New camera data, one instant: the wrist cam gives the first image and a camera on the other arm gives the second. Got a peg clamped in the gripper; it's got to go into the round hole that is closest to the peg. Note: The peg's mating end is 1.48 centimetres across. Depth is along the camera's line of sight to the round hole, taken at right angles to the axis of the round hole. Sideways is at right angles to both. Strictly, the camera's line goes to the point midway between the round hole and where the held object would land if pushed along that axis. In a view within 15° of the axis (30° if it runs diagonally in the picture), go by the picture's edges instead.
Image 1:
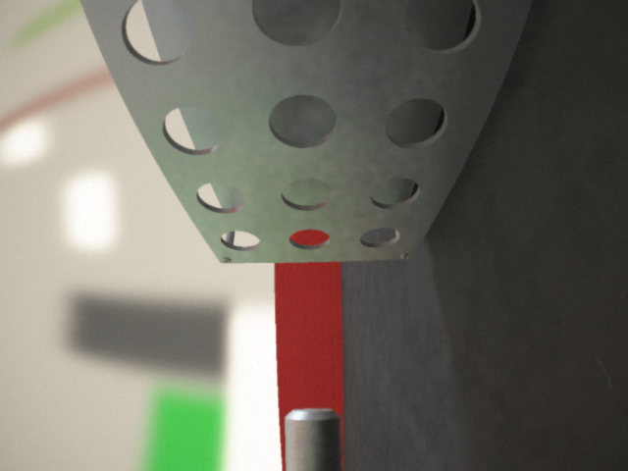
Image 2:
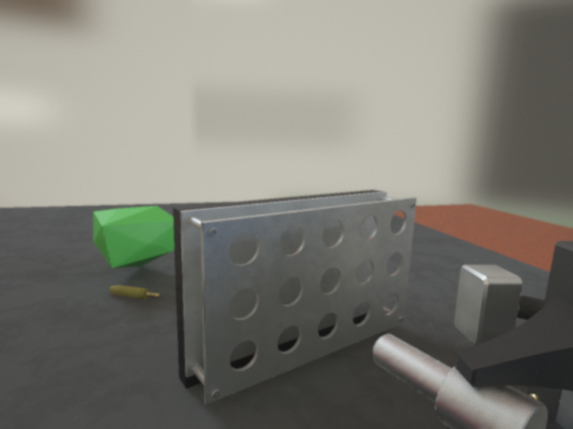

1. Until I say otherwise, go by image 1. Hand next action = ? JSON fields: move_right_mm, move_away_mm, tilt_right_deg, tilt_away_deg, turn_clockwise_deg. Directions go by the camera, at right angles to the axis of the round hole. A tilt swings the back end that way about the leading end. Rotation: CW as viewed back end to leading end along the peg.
{"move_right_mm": -0.9, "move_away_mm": 0.0, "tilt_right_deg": 0, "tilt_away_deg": 0, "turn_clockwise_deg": 0}
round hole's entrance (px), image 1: (307,195)
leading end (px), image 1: (312,410)
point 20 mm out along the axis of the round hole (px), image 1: (307,244)
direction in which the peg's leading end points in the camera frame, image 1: [-0.02, -0.86, 0.50]
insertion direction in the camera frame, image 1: [-0.02, -0.86, 0.51]
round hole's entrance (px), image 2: (291,291)
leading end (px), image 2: (380,347)
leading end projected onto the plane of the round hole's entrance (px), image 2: (291,293)
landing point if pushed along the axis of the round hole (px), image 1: (309,195)
